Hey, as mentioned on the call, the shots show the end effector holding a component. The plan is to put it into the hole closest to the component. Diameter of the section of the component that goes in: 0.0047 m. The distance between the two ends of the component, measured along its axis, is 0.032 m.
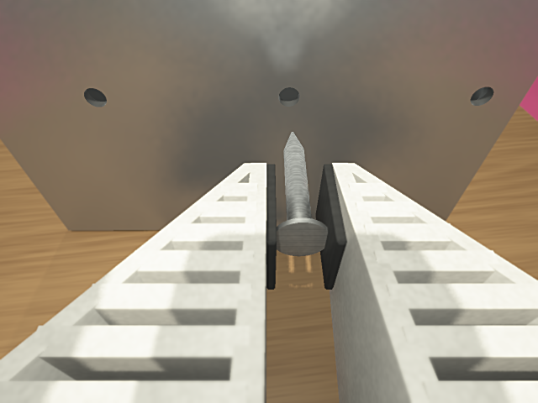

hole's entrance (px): (289, 97)
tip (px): (292, 133)
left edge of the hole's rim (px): (278, 98)
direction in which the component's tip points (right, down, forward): [0.00, -0.74, 0.67]
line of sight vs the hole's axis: 31°
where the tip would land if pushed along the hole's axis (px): (289, 97)
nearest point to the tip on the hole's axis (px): (292, 133)
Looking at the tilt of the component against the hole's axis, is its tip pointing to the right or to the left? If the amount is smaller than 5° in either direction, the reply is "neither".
neither
